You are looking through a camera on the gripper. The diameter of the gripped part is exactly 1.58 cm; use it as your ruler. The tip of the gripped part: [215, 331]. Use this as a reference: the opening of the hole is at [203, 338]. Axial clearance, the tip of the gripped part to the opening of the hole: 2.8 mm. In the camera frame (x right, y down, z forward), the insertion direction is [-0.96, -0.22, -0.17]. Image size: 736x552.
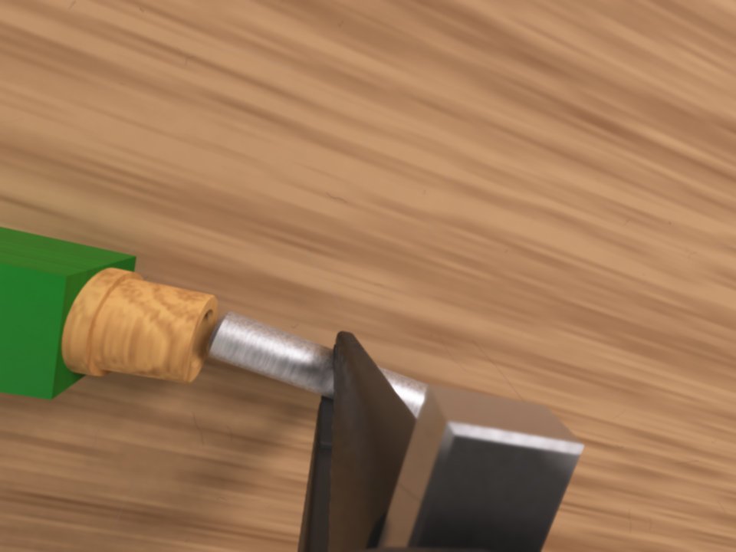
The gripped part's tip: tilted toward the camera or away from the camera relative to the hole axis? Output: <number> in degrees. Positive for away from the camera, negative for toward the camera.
-4

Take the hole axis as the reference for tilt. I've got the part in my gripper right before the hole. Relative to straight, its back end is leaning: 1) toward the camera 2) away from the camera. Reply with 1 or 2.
2

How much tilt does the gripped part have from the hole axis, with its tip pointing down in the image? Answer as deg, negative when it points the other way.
-9

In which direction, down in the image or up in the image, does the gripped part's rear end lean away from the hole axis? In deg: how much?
down, 9°

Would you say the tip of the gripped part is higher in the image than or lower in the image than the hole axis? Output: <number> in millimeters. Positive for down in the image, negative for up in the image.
-3

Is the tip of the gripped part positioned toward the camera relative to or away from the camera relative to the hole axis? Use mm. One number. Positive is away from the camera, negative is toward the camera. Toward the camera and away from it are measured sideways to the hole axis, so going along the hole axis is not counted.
2
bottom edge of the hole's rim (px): [195, 364]
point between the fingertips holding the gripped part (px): [335, 372]
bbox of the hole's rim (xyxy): [192, 313, 212, 364]
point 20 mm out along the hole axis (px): [266, 350]
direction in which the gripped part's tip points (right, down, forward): [-0.90, -0.39, -0.20]
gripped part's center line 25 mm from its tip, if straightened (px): [291, 346]
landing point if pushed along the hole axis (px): [206, 330]
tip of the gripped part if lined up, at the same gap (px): [211, 340]
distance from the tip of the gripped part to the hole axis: 3 mm
